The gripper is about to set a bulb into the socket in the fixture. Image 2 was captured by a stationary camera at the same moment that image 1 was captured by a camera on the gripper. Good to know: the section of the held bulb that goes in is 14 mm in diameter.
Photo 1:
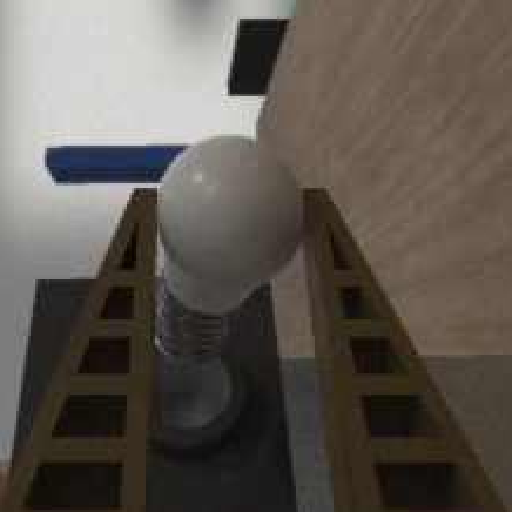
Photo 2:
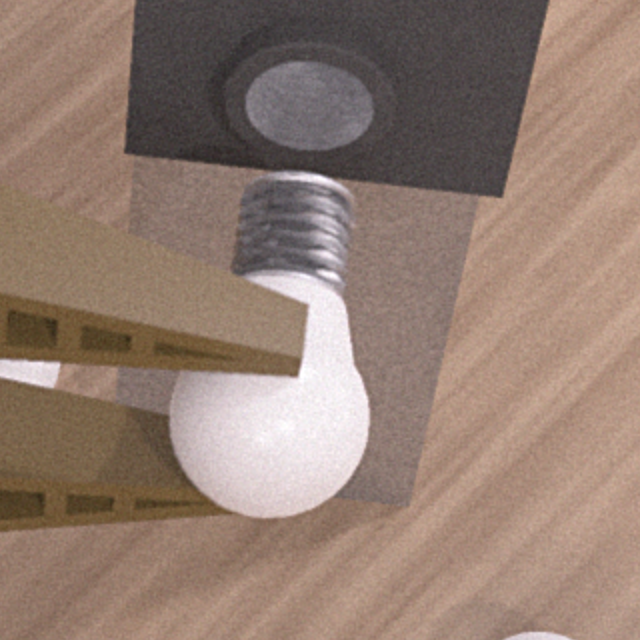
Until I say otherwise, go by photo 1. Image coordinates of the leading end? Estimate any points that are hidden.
[186, 328]
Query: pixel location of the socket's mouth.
[186, 384]
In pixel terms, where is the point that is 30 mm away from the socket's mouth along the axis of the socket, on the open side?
[187, 267]
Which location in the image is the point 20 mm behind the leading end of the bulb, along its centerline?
[216, 249]
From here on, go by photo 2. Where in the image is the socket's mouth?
[309, 106]
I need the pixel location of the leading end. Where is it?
[299, 198]
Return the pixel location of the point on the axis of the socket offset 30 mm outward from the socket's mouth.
[288, 296]
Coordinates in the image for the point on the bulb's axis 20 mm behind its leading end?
[278, 350]
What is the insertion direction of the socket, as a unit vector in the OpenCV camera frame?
[0.15, -0.79, 0.59]
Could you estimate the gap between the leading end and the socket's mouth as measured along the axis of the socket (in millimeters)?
15
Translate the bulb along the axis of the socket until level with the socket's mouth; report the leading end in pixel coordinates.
[310, 106]
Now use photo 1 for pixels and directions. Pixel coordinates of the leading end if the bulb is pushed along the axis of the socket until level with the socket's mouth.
[186, 384]
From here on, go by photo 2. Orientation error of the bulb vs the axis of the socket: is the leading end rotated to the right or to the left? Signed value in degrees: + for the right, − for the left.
1
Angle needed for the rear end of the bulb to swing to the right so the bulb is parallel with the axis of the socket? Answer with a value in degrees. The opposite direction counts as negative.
1
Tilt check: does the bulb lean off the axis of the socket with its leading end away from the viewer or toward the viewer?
Toward
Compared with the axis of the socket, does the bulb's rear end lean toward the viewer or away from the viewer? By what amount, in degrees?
13° away
